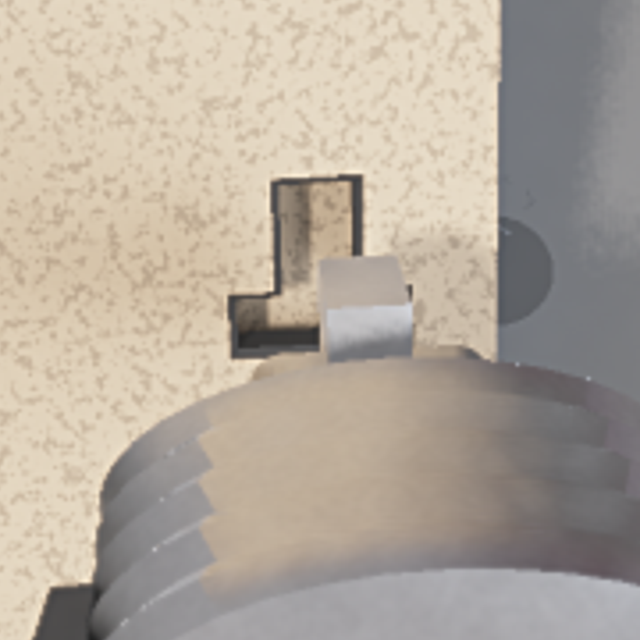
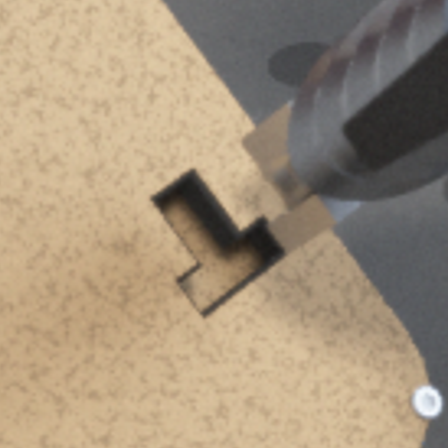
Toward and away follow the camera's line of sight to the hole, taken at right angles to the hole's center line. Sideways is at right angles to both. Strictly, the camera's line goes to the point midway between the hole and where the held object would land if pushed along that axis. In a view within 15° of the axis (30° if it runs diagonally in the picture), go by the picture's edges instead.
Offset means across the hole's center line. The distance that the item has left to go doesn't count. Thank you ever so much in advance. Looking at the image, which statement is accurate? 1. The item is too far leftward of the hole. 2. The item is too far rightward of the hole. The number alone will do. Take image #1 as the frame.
2
